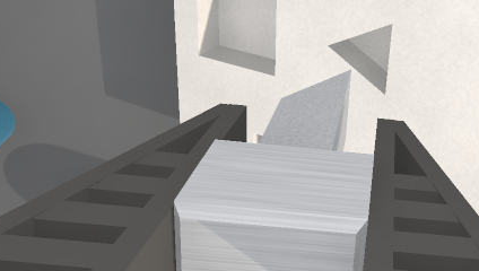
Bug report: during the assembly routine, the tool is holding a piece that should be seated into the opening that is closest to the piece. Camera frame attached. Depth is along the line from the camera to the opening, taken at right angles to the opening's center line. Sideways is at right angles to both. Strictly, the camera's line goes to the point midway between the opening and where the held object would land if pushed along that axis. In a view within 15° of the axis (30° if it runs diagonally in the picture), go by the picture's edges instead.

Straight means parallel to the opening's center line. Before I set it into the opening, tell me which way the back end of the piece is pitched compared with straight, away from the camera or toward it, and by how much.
Toward the camera by 12.8°
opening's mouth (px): (367, 55)
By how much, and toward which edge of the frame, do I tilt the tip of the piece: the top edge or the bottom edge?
14.0° toward the bottom edge
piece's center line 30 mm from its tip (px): (288, 222)
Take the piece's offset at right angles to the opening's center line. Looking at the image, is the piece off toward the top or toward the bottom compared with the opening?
It's off toward the bottom of the image.
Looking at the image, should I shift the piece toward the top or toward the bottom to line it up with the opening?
Shift it toward the top of the image.
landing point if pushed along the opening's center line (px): (372, 57)
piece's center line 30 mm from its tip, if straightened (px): (213, 211)
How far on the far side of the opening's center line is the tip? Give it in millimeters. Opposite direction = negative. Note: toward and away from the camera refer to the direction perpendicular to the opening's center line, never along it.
0
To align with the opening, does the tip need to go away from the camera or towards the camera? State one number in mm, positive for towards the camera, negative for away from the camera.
0
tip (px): (326, 102)
